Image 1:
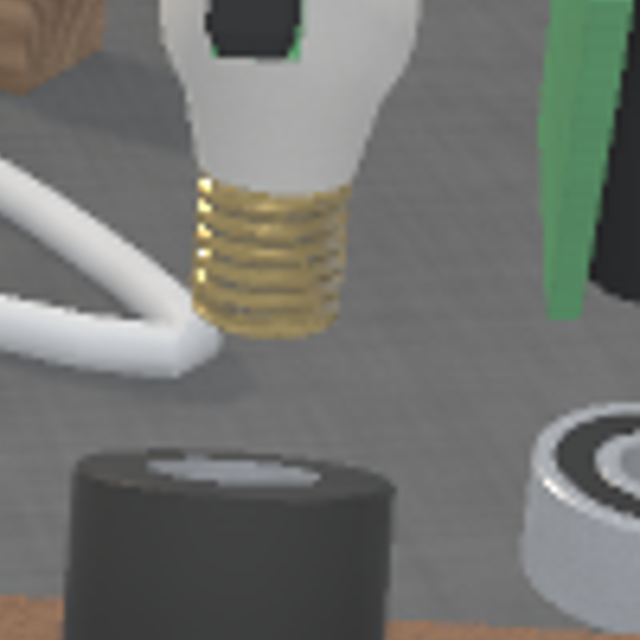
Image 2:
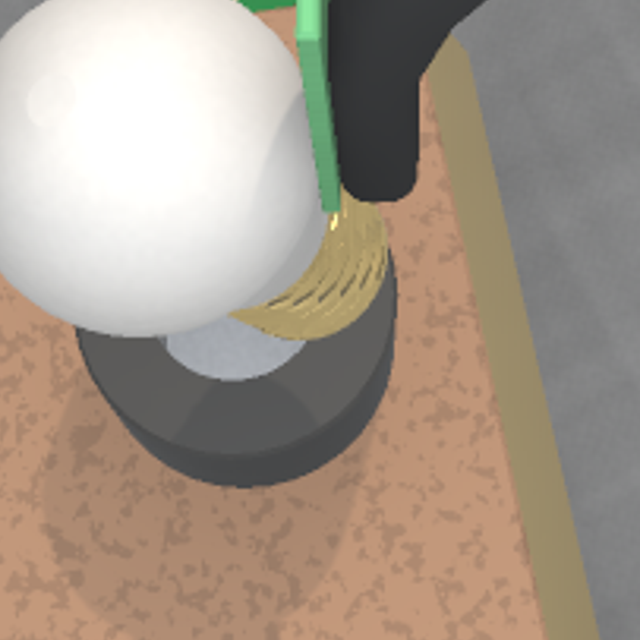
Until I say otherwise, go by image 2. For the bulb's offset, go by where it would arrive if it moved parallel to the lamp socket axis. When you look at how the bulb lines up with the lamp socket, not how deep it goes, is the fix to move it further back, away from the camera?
Yes
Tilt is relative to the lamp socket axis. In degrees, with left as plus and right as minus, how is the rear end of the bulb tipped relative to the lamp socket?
+20°
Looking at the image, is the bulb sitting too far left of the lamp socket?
No
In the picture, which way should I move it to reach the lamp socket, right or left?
left
